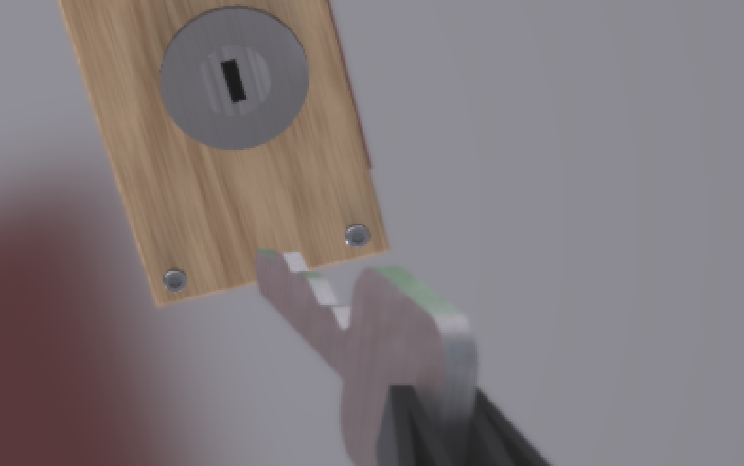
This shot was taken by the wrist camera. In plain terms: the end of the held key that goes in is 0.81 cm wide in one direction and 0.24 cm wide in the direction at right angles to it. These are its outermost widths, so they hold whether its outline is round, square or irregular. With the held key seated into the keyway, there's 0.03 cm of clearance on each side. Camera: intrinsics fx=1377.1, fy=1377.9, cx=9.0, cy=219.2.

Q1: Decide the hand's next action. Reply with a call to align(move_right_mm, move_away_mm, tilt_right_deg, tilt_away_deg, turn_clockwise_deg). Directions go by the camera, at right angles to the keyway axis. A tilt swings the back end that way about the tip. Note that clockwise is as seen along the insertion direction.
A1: align(-2.4, 0.2, -17, 4, -21)
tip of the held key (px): (263, 257)
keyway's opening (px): (233, 80)
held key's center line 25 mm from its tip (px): (332, 323)
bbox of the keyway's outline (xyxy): [220, 58, 247, 103]
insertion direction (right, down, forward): [0.13, -0.39, 0.91]
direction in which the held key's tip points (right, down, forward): [-0.15, -0.29, 0.94]
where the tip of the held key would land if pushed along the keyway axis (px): (246, 78)
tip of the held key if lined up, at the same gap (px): (245, 260)
